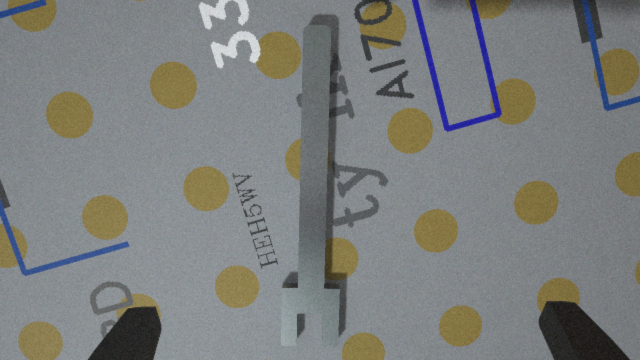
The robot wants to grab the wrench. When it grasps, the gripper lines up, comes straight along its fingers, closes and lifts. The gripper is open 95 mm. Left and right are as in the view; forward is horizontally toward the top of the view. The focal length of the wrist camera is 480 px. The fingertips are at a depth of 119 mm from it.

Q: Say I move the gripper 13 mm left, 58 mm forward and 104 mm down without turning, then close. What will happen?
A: The fingers miss it, and close on air.

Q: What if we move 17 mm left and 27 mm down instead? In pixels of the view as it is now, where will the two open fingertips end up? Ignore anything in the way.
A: [131, 280] and [445, 276]

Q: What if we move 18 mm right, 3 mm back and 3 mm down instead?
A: [236, 321] and [607, 315]

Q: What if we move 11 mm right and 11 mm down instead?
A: [212, 299] and [562, 294]

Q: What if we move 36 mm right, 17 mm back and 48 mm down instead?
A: [307, 306] and [575, 302]

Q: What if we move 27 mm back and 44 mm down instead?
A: [202, 338] and [476, 334]

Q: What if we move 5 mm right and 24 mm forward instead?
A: [175, 217] and [568, 213]
